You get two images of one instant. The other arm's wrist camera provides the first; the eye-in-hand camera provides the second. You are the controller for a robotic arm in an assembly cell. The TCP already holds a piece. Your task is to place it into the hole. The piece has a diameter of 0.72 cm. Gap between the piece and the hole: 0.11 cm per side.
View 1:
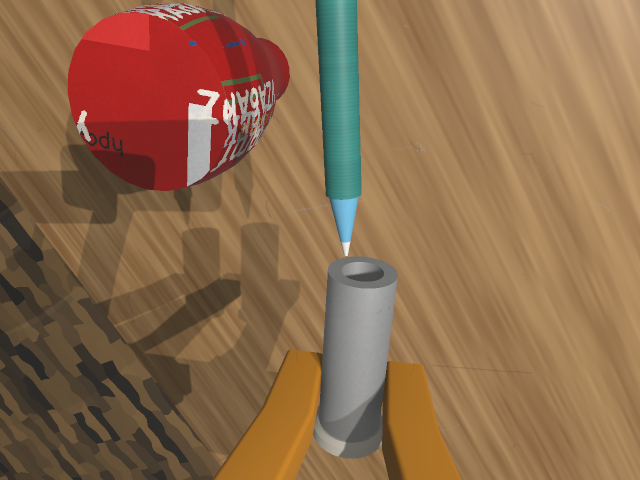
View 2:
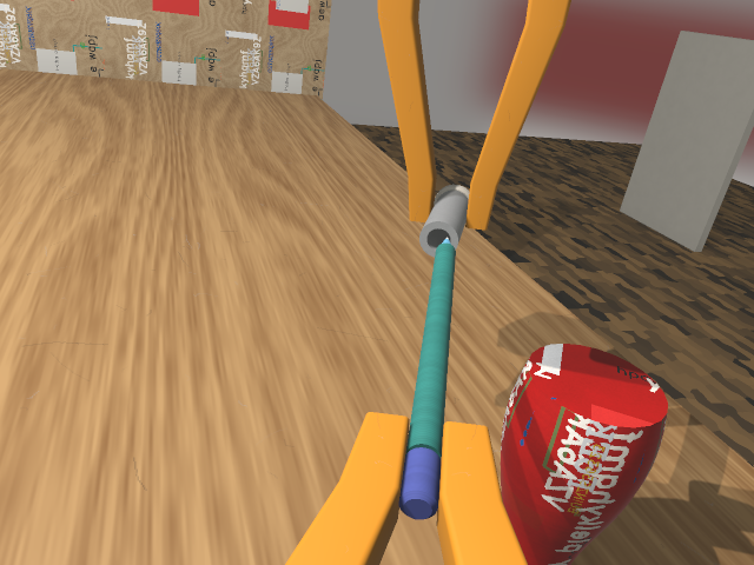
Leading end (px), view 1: (346, 255)
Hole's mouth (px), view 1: (362, 271)
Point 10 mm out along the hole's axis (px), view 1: (366, 229)
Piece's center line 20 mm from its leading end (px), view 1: (342, 162)
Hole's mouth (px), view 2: (438, 239)
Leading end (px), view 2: (447, 238)
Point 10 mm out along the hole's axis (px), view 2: (434, 249)
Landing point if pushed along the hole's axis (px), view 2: (449, 233)
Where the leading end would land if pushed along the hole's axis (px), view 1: (344, 276)
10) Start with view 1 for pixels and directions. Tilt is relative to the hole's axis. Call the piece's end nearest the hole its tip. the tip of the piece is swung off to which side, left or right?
right
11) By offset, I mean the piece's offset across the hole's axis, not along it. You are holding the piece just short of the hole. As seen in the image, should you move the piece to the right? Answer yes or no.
Yes
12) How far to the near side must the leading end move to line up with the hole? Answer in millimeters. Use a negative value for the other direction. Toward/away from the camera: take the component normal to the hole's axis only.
-3.1
